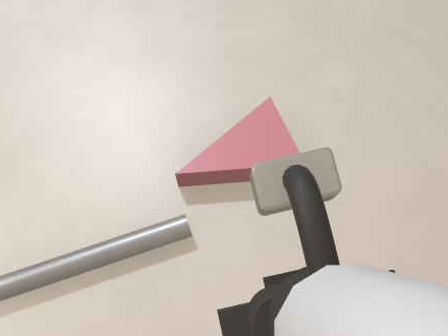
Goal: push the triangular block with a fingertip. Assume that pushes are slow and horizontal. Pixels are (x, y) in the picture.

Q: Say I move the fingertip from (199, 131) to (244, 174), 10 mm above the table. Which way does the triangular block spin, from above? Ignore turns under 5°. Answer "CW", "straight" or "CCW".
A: CCW
